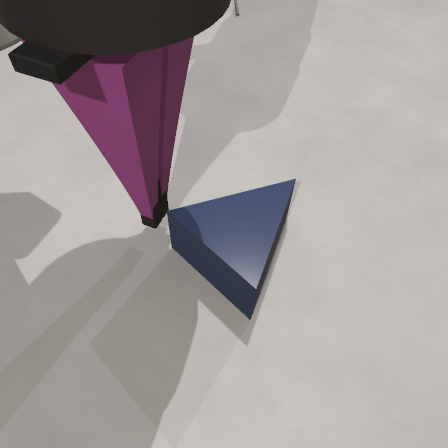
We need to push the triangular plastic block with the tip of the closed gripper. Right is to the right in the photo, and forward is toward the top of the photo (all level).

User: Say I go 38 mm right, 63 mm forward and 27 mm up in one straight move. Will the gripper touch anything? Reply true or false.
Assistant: false
